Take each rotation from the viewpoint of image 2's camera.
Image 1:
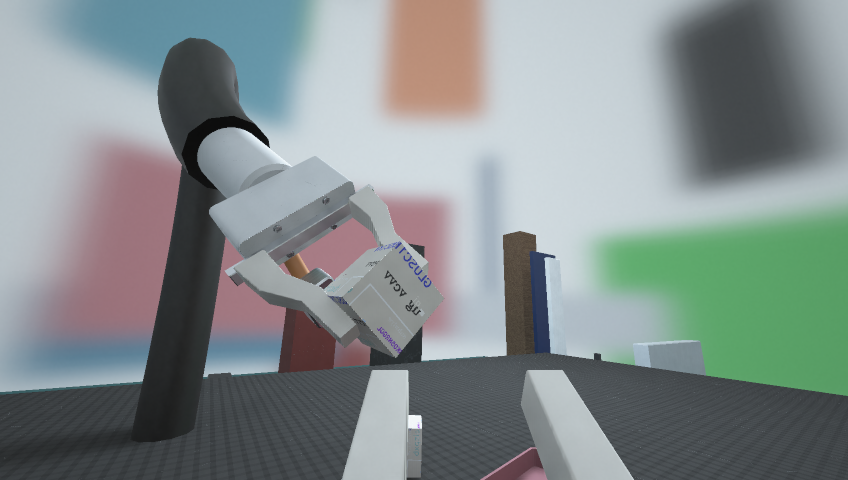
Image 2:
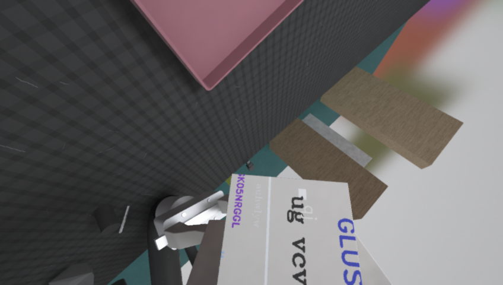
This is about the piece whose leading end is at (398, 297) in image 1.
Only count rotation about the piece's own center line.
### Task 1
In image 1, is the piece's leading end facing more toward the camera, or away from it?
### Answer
Toward
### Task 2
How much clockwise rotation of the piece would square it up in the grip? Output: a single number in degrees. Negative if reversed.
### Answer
-5
